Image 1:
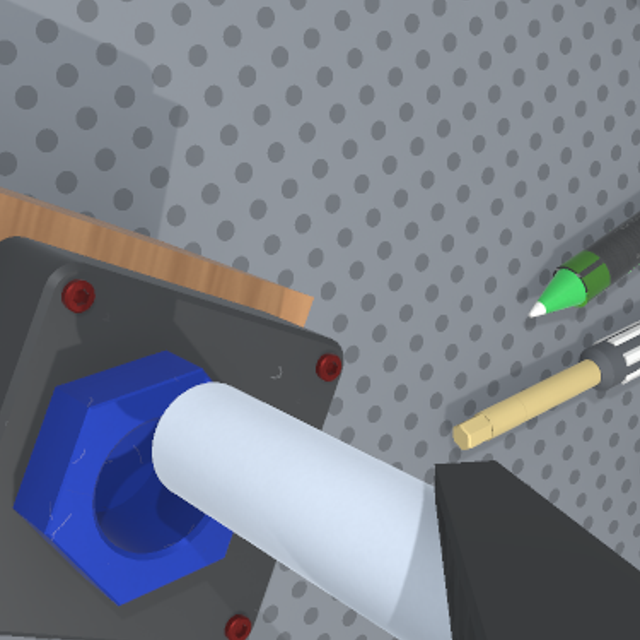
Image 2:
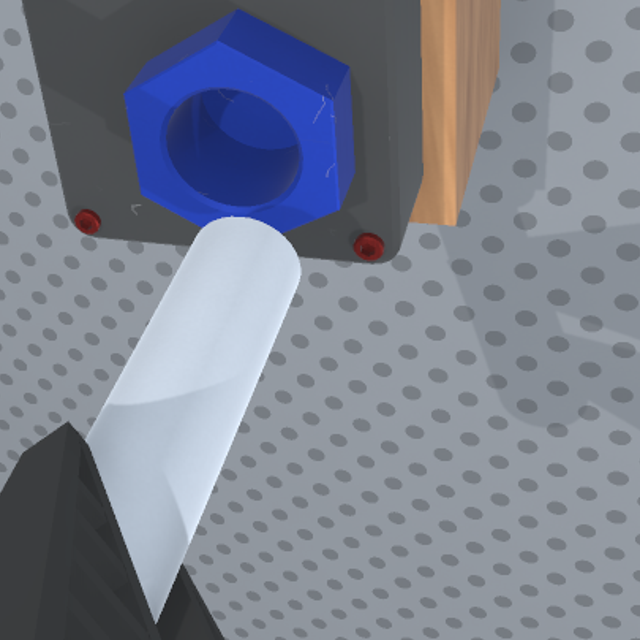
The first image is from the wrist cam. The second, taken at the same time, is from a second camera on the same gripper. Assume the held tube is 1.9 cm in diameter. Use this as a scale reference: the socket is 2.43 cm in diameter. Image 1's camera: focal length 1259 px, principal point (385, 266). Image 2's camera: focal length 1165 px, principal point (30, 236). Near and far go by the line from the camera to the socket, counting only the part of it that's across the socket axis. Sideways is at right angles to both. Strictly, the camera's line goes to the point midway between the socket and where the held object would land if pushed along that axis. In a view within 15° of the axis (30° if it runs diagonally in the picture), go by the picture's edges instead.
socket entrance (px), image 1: (161, 487)
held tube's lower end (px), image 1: (204, 439)
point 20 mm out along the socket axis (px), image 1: (225, 529)
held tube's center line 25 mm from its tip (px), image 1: (296, 492)
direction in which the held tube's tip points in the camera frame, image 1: [-0.64, -0.20, 0.74]
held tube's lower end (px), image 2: (245, 262)
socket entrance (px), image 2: (229, 152)
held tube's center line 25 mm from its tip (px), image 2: (200, 357)
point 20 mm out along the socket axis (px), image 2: (194, 215)
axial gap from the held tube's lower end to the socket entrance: 15.1 mm
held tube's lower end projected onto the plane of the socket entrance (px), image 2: (269, 213)
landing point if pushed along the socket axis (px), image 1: (156, 412)
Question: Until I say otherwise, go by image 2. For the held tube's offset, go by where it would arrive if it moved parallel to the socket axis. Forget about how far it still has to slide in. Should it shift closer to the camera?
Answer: Yes
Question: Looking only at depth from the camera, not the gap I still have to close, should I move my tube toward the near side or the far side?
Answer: Toward the near side.
